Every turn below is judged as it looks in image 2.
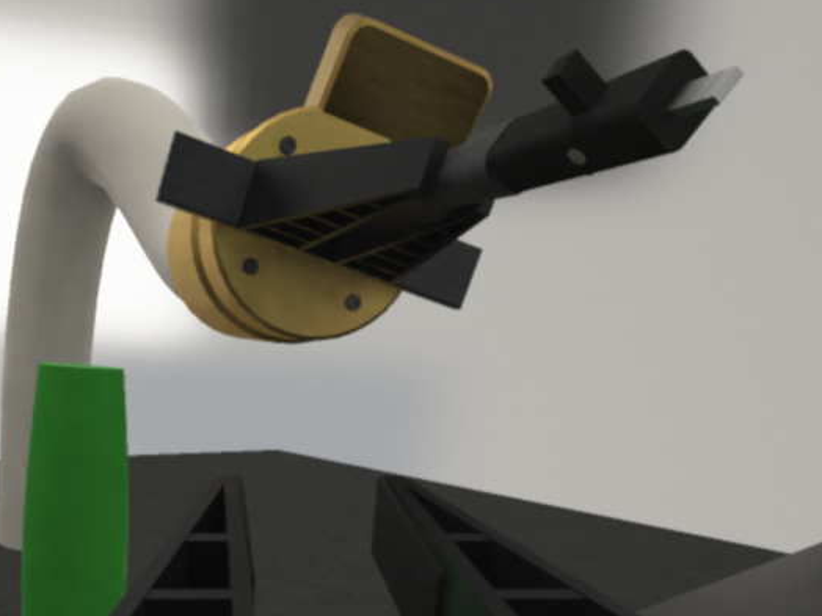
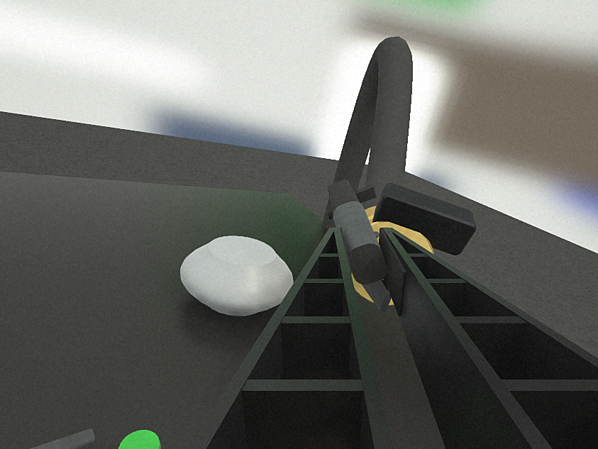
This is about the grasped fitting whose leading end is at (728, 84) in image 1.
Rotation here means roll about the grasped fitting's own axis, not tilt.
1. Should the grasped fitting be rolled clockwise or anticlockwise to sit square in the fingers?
Clockwise
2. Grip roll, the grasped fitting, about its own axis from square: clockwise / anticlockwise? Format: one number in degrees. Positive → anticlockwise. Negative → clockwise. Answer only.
20
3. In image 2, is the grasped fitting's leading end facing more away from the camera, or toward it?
Away
